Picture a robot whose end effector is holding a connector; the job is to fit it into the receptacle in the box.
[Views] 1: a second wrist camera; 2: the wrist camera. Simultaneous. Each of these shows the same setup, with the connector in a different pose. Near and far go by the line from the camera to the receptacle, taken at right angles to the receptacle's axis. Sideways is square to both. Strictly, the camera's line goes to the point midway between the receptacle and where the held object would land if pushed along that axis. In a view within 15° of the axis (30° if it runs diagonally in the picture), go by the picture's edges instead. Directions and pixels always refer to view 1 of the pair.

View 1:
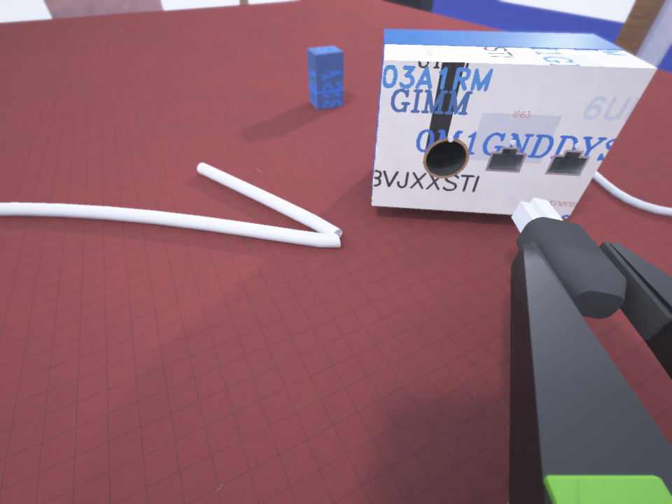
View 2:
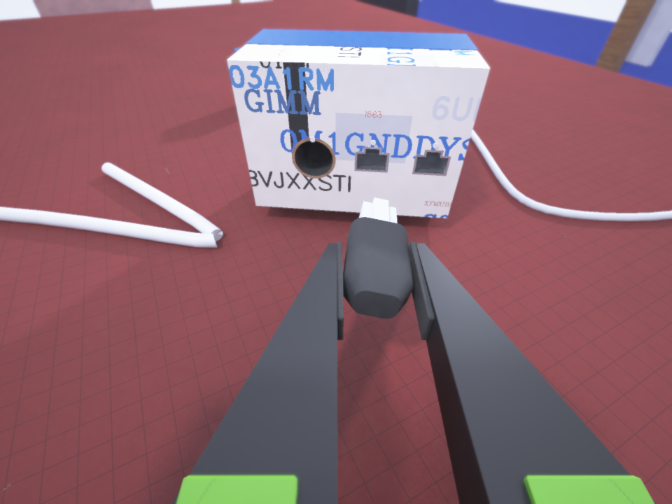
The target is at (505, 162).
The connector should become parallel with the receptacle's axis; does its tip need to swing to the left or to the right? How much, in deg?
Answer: right, 4 degrees
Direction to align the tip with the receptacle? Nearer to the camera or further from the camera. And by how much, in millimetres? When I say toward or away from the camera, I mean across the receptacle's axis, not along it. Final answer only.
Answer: nearer, 5.0 mm
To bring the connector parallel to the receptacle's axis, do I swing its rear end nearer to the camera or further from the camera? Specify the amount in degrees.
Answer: further, 4 degrees
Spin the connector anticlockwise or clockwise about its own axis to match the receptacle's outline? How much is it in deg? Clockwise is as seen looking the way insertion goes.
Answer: anticlockwise, 9 degrees
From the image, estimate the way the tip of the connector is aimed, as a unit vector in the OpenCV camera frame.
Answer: [0.10, -0.61, 0.79]

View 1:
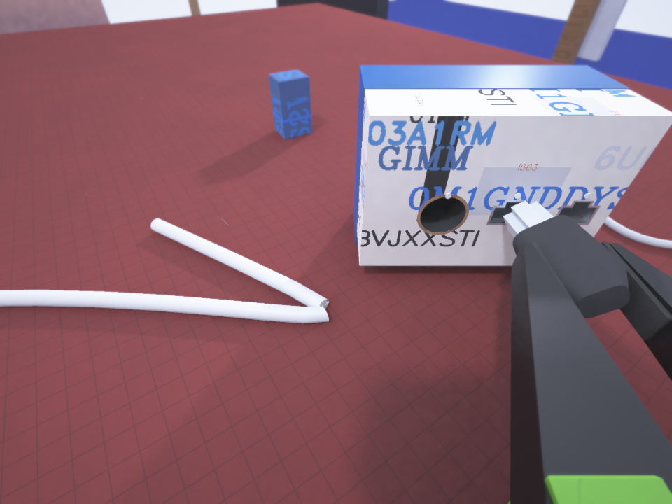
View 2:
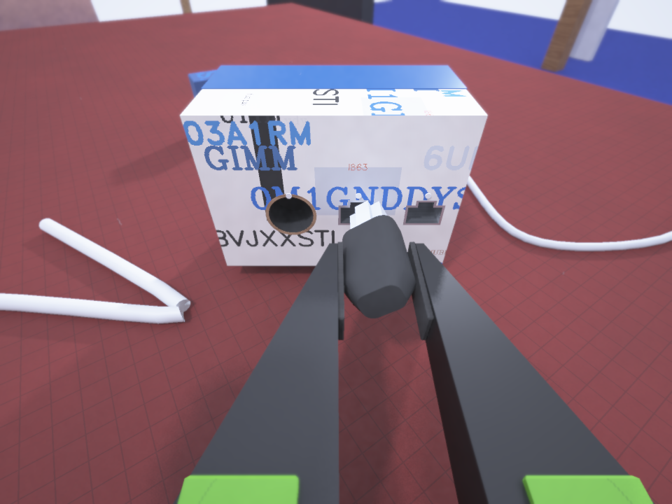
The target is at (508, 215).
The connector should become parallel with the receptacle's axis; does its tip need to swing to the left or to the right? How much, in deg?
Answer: right, 6 degrees
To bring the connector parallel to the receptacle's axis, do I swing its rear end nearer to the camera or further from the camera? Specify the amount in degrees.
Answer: further, 7 degrees
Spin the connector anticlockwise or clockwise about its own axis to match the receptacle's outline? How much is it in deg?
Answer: clockwise, 31 degrees
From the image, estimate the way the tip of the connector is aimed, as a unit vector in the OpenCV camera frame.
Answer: [0.01, -0.57, 0.82]

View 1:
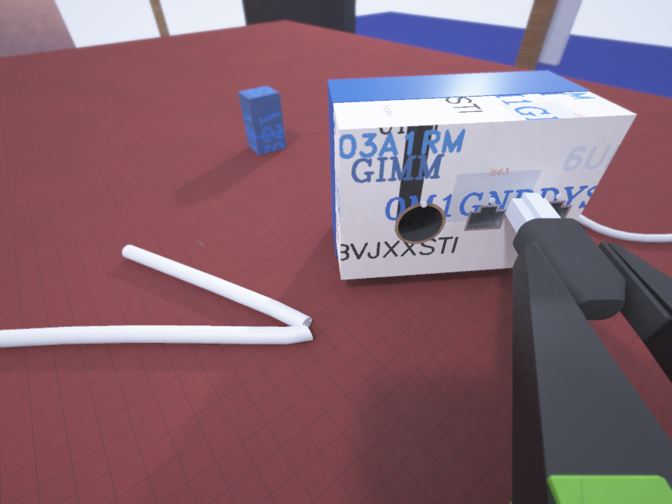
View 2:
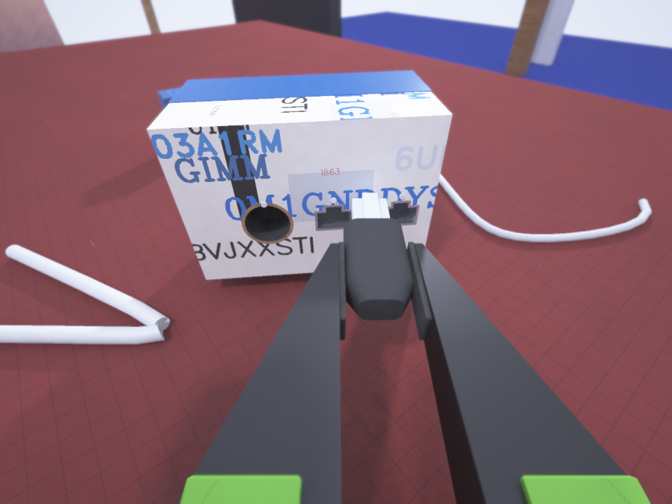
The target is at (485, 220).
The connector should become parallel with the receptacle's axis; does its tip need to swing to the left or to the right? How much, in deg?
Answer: left, 5 degrees
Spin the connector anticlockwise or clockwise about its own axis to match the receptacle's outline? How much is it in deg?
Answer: anticlockwise, 1 degree
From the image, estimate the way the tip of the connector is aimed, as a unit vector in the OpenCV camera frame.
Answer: [0.00, -0.69, 0.73]

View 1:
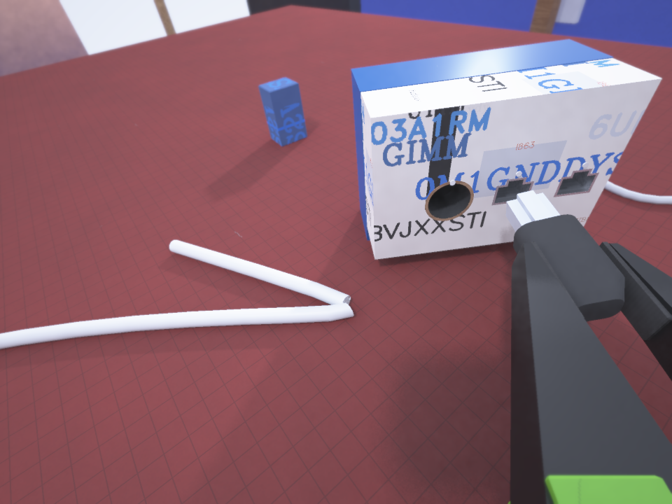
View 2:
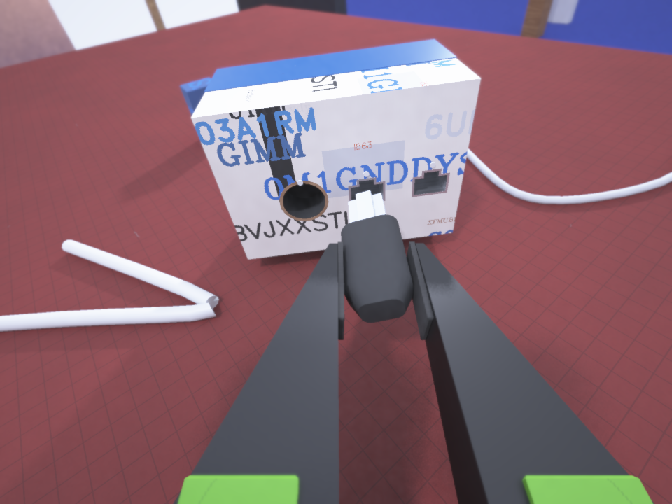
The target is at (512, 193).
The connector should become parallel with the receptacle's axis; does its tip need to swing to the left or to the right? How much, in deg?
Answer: left, 3 degrees
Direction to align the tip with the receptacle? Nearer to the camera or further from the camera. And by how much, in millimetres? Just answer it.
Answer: further, 3.1 mm
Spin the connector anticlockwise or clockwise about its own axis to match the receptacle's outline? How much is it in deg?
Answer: clockwise, 12 degrees
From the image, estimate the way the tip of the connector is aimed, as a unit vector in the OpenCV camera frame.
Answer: [-0.02, -0.71, 0.71]

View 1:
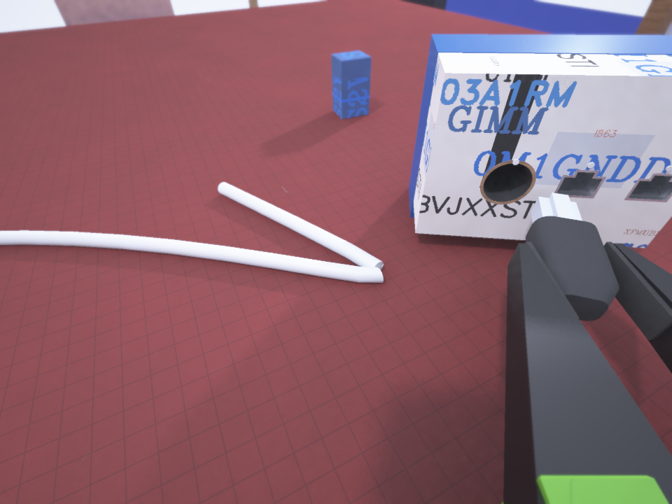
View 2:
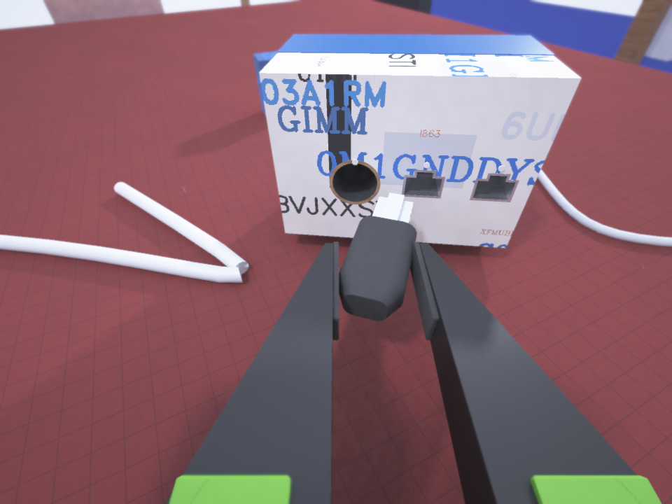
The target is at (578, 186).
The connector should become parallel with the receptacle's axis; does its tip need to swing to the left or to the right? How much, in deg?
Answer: left, 7 degrees
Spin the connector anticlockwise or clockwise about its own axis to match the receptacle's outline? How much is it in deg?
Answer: anticlockwise, 1 degree
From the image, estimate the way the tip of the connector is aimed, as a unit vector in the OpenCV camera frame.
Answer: [0.29, -0.67, 0.69]
